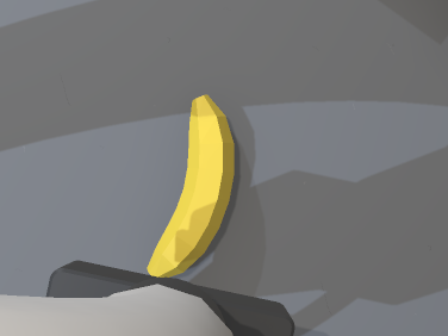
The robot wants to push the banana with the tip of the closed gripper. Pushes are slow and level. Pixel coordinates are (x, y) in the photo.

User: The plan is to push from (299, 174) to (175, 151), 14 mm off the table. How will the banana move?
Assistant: It slides, and turns counterclockwise by about 40° (seen from above).
